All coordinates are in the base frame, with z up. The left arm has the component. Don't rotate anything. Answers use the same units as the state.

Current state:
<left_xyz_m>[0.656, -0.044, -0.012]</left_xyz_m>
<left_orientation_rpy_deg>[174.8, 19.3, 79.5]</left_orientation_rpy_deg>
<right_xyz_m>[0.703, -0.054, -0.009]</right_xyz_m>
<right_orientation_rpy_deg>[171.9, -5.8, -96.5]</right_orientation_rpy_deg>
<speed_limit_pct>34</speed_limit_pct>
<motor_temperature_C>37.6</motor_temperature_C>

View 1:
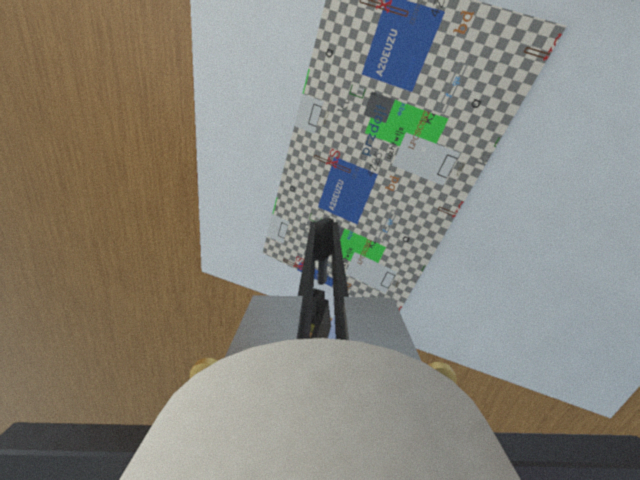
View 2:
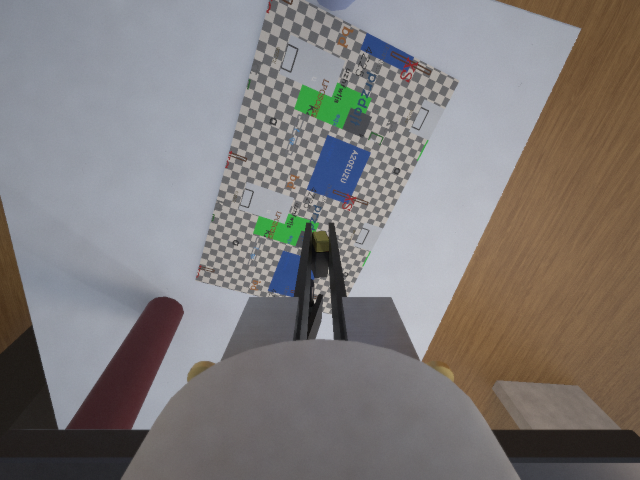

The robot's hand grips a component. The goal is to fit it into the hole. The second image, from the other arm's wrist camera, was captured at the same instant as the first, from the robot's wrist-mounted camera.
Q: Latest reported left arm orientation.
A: [174.8, 19.3, 79.5]
